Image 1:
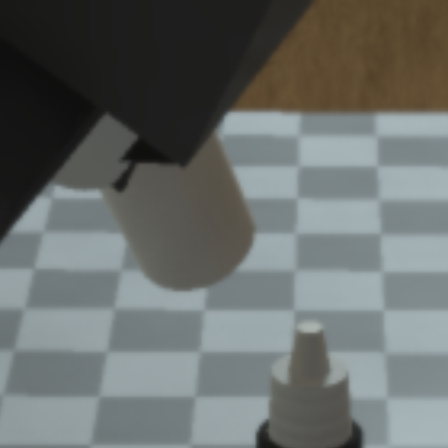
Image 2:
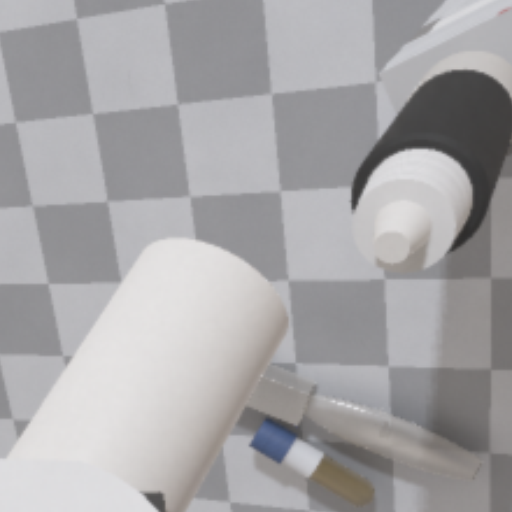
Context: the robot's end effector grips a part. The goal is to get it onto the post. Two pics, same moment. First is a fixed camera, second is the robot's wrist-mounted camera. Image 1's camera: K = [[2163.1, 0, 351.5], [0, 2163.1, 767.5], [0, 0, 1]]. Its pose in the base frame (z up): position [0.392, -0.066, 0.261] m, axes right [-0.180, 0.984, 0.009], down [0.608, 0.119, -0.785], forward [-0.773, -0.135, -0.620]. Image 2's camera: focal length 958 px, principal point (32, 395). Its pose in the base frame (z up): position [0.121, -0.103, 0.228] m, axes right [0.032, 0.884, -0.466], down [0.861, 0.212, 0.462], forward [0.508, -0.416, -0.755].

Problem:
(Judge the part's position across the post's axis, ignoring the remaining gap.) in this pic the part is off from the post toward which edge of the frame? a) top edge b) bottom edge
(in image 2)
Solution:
b
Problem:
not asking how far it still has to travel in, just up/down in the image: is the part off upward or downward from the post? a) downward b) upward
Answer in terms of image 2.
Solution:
a
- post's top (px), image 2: (391, 247)
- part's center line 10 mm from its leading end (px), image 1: (170, 186)
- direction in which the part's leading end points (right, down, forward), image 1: [0.23, 0.41, 0.89]
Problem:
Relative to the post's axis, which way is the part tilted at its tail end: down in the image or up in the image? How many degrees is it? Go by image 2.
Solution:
down, 29 degrees
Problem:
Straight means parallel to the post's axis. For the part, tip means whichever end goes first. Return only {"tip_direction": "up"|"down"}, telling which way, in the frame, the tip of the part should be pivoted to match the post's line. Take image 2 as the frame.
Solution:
{"tip_direction": "down"}
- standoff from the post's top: 11.2 mm
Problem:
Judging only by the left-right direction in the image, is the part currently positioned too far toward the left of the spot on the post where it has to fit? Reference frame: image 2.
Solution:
Yes
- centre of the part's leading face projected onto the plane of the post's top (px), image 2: (249, 251)
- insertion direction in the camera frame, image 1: [-0.01, 0.78, 0.62]
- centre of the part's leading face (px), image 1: (195, 240)
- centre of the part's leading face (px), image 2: (212, 294)
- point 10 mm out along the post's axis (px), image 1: (309, 250)
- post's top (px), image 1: (309, 327)
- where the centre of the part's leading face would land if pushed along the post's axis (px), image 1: (198, 326)
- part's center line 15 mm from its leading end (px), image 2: (133, 424)
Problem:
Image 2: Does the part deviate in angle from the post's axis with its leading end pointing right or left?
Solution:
right
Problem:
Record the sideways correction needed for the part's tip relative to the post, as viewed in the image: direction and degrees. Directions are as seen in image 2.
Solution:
Left, 8°
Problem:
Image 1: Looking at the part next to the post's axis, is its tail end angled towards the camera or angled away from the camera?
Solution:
towards
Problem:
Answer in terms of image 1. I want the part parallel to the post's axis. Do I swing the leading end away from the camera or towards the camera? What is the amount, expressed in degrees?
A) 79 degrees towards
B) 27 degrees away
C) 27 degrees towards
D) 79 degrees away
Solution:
C
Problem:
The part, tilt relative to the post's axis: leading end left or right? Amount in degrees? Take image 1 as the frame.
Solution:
right, 15 degrees
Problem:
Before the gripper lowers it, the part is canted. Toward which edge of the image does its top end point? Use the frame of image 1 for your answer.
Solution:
Left
